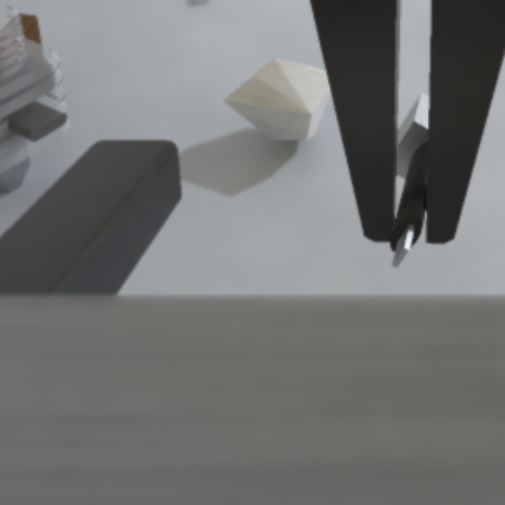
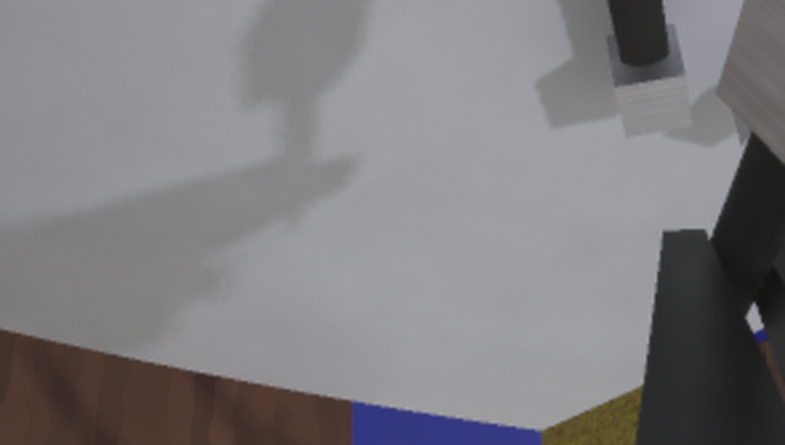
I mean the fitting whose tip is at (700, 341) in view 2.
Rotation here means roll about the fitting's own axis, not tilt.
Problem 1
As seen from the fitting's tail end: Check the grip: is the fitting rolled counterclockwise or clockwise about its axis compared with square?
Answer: counterclockwise

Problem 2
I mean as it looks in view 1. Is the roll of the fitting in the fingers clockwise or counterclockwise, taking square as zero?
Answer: clockwise

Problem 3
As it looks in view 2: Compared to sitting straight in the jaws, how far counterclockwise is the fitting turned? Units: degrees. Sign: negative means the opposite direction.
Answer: 30
